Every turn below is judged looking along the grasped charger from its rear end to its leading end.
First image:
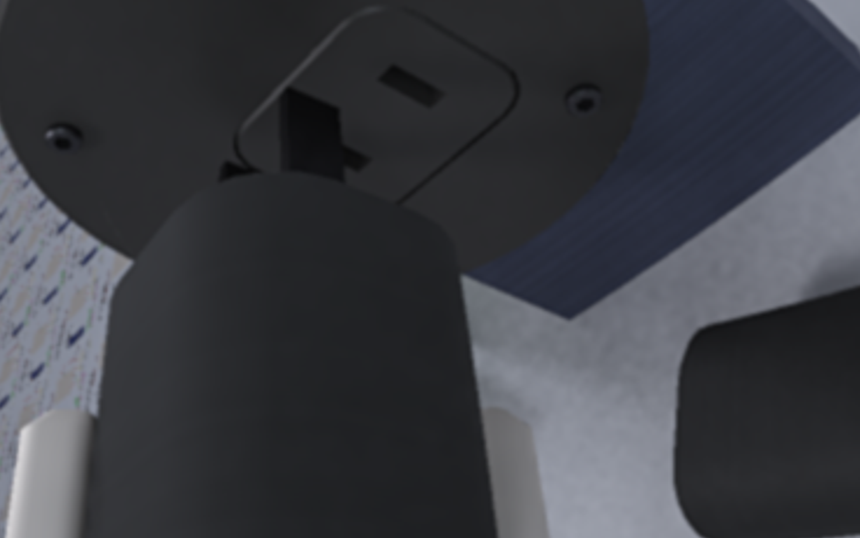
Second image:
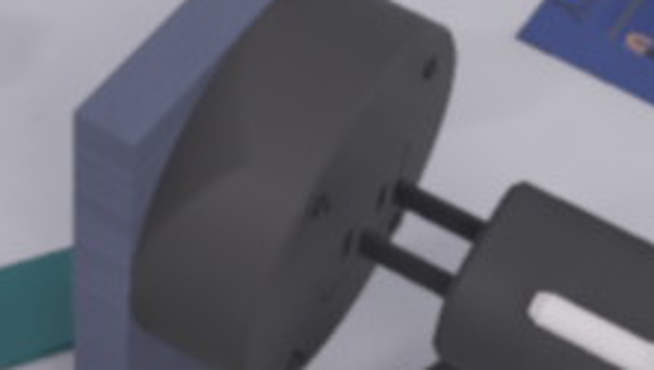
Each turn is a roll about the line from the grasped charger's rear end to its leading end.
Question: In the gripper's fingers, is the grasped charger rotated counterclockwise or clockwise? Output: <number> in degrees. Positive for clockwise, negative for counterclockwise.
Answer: +29.9
